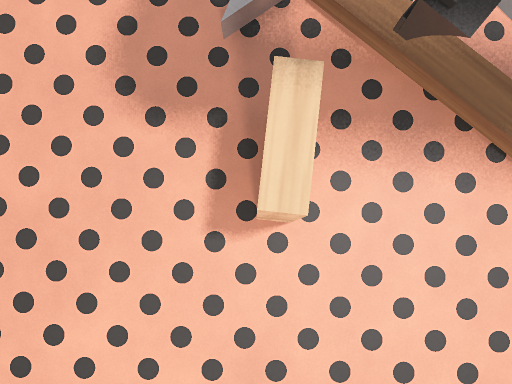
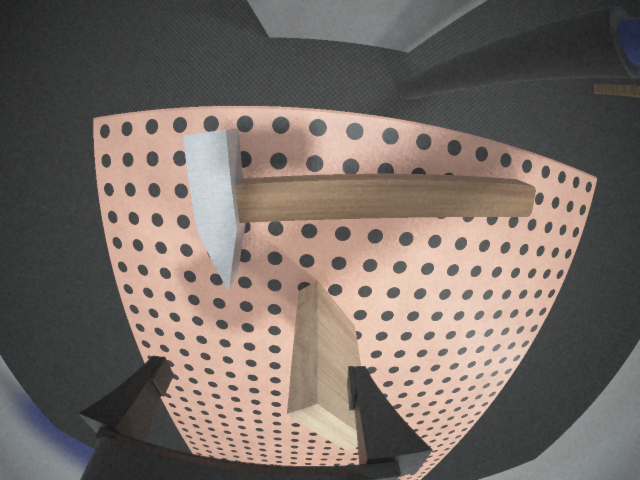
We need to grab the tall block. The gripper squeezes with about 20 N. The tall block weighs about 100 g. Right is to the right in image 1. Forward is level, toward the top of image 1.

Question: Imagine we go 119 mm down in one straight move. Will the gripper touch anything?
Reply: Yes.
